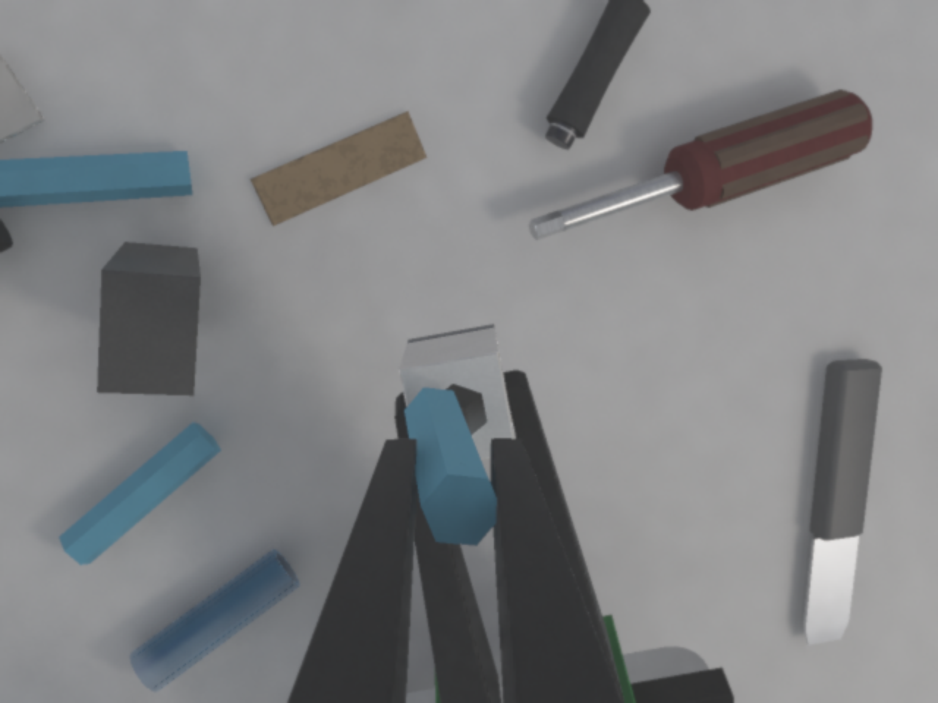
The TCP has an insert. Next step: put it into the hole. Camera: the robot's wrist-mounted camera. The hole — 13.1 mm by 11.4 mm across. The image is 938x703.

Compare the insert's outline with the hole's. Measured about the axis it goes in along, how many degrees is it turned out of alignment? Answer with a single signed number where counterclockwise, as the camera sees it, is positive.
+10 degrees
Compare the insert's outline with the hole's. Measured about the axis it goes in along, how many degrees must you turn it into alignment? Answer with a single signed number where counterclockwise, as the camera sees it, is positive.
-10 degrees
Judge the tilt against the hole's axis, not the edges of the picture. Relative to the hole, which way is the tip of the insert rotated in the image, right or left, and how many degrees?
Left, 7 degrees
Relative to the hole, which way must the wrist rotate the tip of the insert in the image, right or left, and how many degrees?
Right, 7 degrees
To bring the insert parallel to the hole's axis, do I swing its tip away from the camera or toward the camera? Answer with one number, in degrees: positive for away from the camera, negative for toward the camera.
-1
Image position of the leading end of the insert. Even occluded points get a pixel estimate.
(434, 413)
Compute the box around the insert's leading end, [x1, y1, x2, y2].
[405, 387, 462, 440]
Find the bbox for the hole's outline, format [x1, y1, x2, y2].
[430, 384, 486, 440]
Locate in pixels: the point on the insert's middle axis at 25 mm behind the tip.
(445, 452)
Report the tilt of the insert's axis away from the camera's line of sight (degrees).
17
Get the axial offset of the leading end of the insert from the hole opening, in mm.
2
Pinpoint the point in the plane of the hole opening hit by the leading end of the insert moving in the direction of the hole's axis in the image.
(434, 410)
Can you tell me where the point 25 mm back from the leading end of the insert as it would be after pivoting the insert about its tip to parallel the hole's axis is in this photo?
(429, 455)
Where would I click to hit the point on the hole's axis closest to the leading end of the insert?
(458, 415)
